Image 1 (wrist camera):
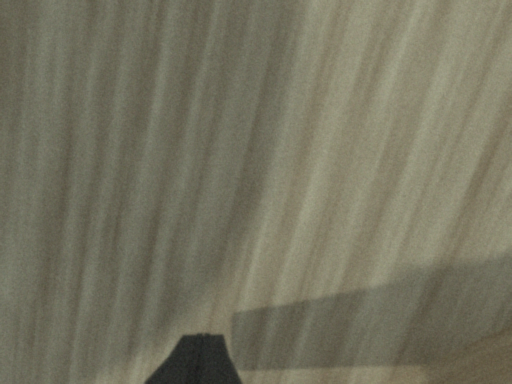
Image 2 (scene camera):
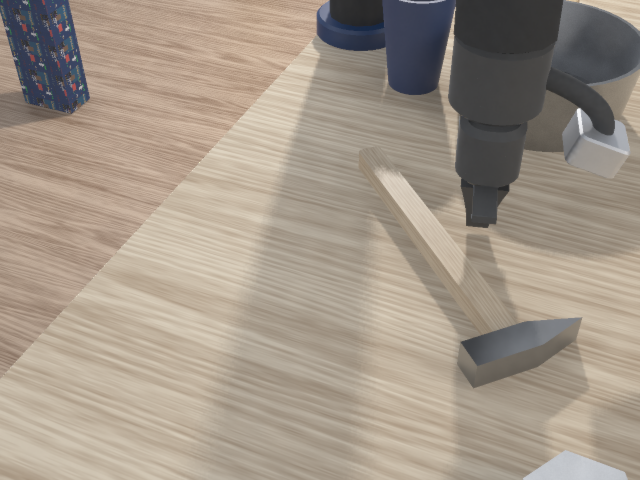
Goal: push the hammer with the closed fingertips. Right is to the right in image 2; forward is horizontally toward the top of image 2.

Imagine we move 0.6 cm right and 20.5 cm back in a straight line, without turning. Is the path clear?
No
